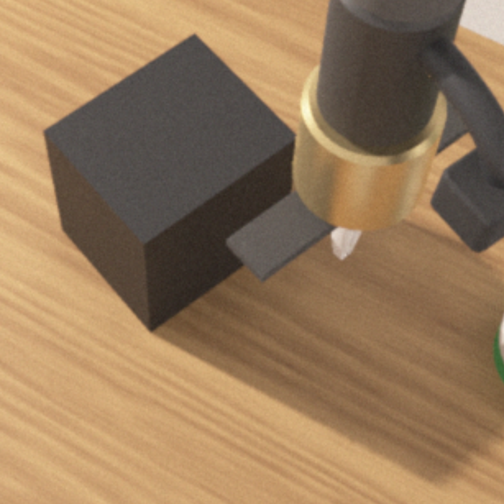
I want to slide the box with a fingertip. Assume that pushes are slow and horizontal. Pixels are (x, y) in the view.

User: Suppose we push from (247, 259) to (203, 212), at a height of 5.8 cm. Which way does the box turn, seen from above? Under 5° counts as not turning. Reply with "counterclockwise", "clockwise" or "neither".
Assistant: neither
